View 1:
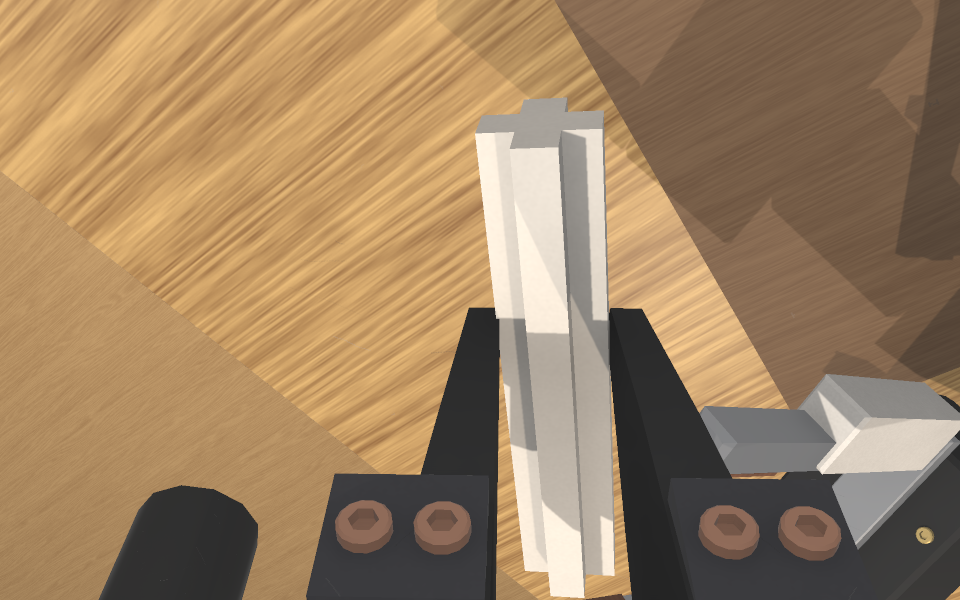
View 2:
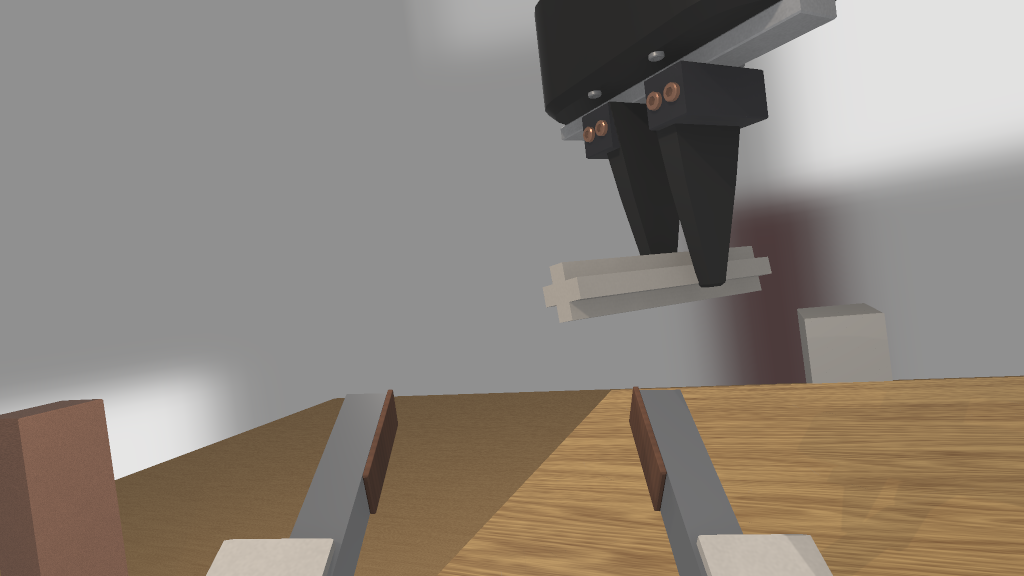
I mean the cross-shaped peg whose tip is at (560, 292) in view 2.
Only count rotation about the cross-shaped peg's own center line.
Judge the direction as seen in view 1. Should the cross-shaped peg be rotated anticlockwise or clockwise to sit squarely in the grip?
anticlockwise
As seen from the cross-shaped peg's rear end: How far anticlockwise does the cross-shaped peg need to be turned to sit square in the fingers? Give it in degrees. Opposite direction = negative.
6.8
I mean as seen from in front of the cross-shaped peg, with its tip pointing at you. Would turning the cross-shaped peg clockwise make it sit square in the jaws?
yes
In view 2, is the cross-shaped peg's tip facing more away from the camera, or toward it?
toward
